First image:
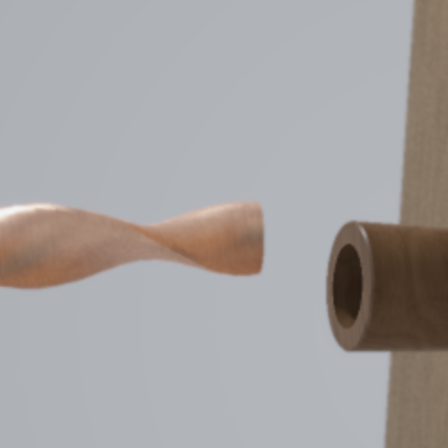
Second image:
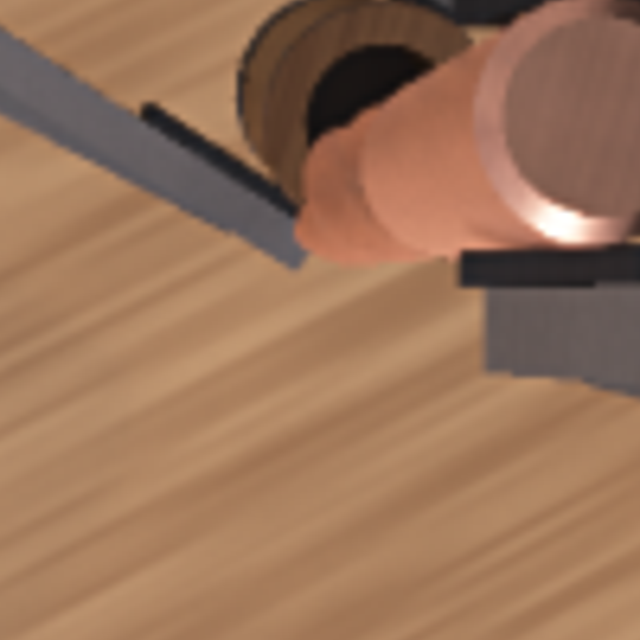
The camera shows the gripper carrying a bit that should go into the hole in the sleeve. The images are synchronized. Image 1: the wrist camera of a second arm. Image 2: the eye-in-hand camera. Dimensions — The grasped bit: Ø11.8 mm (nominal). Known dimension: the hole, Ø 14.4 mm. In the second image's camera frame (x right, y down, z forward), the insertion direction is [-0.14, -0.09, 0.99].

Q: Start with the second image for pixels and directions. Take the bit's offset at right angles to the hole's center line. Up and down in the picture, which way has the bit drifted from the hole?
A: Down

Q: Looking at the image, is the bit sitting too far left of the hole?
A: Yes

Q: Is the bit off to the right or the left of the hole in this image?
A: The left

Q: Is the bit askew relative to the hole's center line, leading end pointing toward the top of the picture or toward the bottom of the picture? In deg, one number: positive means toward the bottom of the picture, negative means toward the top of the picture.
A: 7

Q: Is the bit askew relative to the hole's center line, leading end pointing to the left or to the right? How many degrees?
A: 0 degrees
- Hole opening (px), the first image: [347, 286]
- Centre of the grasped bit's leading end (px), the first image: [258, 238]
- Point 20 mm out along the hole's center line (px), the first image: [225, 282]
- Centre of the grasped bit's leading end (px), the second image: [350, 199]
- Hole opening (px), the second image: [383, 122]
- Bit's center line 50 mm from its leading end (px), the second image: [418, 177]
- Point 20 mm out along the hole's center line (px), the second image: [407, 137]
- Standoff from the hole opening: 15 mm
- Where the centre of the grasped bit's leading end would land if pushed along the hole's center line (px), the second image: [335, 184]
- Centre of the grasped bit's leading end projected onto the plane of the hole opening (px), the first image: [348, 243]
